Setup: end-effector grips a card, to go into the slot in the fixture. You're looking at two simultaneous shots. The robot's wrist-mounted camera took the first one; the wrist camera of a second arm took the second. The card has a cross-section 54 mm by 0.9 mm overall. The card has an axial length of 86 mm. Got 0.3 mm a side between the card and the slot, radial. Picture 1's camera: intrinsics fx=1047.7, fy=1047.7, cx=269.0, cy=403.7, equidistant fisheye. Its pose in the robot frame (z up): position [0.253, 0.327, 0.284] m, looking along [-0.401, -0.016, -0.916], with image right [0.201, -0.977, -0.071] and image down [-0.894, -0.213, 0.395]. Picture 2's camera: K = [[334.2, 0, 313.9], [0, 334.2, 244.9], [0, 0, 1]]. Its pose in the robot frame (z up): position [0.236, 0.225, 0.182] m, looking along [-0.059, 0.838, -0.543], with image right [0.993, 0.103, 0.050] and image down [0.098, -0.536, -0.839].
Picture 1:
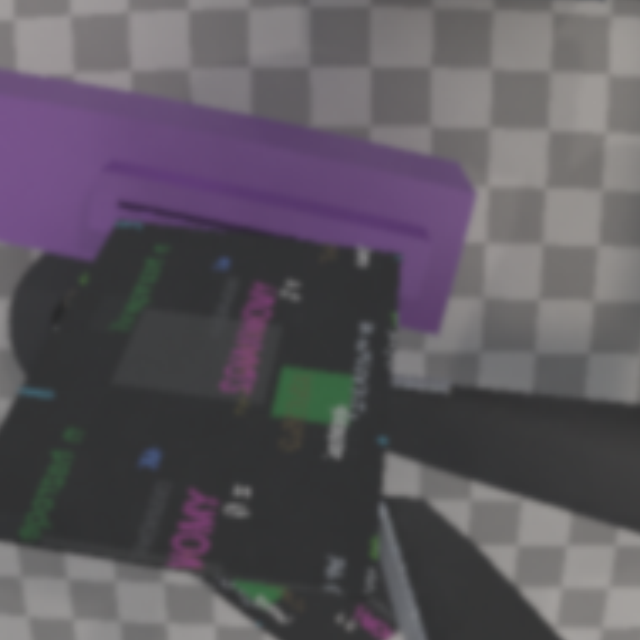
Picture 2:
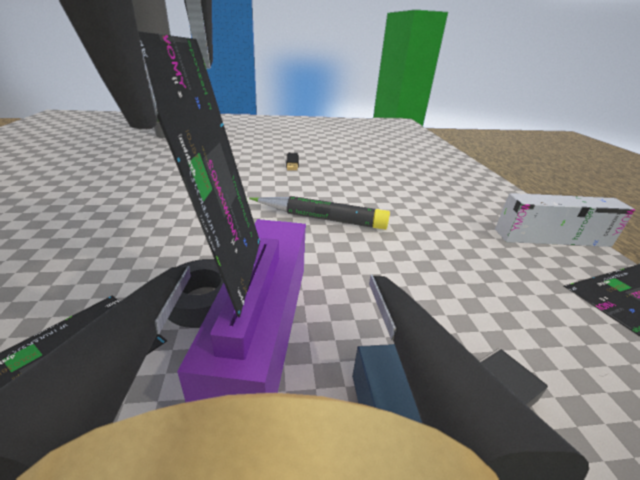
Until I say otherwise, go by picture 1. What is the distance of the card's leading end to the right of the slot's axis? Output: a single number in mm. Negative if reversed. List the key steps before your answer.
Tip at (258, 236), slot at (258, 233)
Gap along the axis ≈ 2.5 mm
Pushed straight in, it lands at (259, 232)
Its miss has a component of 0.8 px to the right
Scale that way ≈ 5.29 px/mm
Offset = 0.8 / 5.29 = 0.2 mm
Answer: +0.2
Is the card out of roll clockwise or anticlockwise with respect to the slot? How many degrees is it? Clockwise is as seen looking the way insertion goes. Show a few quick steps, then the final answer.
Across its tip, its midline runs from (124, 221) to (394, 253)
Matched to the slot, that would run from (125, 207) to (391, 267)
So it's rolled about 7° anticlockwise
Answer: Anticlockwise, 7°
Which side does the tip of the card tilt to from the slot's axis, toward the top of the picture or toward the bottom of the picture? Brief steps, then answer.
Tip at (258, 236)
50 mm back along its center line: (206, 392)
If it were straight, that would be at (229, 322)
The difference has a component of 74.6 px toward the bottom of the picture
At about 6.49 px/mm, that's 74.6 / 6.49 = 11.5 mm
Its rear end leans asin(11.5 / 50) = 13° that way, so its tip points toward the top of the picture
Answer: Up
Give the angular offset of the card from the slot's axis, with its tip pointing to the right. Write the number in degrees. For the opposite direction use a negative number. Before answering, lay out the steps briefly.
Tip at (258, 236)
50 mm back along its center line: (206, 392)
If it were straight, that would be at (229, 322)
The difference has a component of 25.5 px to the left
At about 6.89 px/mm, that's 25.5 / 6.89 = 3.7 mm
Its rear end leans asin(3.7 / 50) = 4° that way, so its tip points to the right
Answer: +4
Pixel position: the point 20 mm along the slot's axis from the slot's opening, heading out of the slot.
(248, 261)
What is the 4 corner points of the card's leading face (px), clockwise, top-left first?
(124, 219), (395, 251), (394, 255), (124, 223)
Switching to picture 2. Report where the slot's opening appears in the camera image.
(251, 278)
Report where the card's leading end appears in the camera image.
(251, 273)
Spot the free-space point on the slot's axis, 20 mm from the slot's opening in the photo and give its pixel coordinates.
(248, 237)
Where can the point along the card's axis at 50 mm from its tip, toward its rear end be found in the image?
(210, 156)
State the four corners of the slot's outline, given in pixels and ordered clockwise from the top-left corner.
(263, 244), (266, 244), (233, 323), (229, 323)
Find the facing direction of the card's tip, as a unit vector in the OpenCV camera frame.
[0.19, 0.85, 0.49]
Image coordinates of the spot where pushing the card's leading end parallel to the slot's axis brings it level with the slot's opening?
(251, 278)
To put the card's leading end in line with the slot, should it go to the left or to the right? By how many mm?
Left, 0.1 mm
